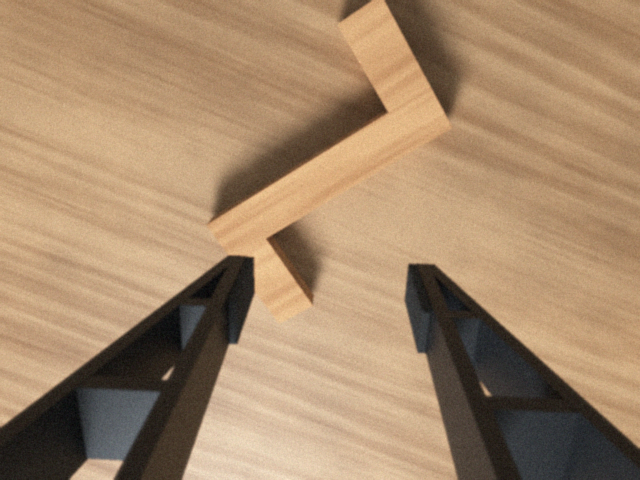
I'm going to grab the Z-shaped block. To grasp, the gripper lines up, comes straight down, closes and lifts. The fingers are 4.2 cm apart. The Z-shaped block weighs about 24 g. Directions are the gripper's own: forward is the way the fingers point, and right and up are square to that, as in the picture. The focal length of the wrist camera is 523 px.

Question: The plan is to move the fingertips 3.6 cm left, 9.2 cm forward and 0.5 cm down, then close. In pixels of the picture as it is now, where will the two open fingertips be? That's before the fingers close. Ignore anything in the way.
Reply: (206, 195) and (300, 199)

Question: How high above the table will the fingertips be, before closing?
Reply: 0.7 cm

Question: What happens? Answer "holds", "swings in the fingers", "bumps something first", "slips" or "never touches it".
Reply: bumps something first
